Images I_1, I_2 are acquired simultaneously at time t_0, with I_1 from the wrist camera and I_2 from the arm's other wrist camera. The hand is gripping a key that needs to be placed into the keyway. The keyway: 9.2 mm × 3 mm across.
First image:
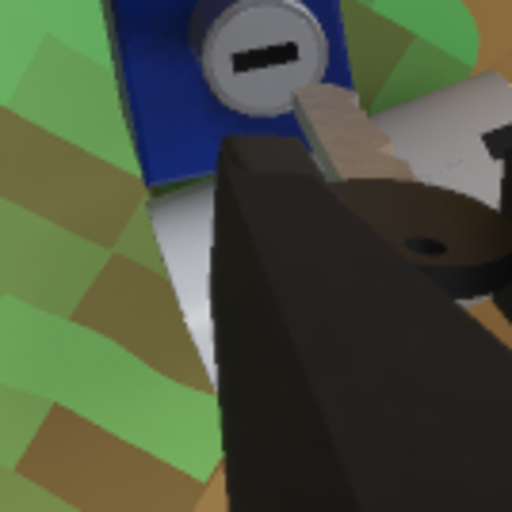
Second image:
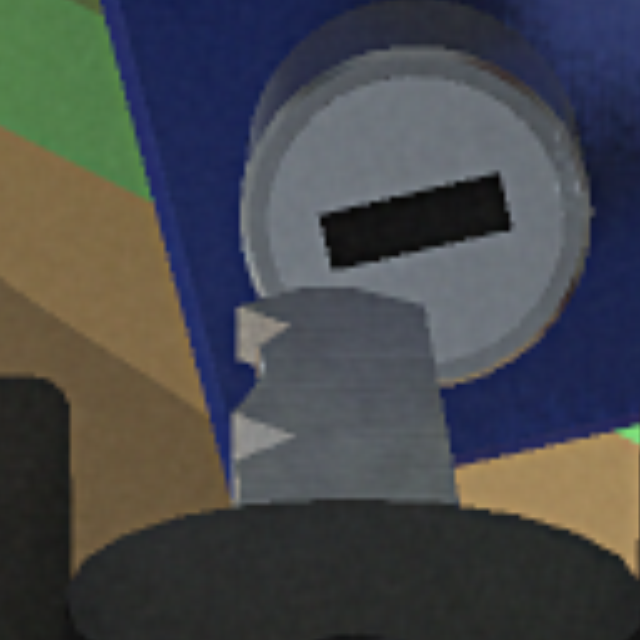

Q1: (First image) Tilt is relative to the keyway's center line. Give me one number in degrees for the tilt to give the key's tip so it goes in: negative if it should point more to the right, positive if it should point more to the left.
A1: +2°
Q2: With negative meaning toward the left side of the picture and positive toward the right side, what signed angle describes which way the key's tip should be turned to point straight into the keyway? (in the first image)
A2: -2°
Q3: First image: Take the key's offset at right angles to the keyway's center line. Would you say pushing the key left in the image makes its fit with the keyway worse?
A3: No
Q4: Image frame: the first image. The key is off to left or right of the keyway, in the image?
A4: Right
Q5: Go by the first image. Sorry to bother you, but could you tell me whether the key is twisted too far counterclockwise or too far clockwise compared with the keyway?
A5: Clockwise
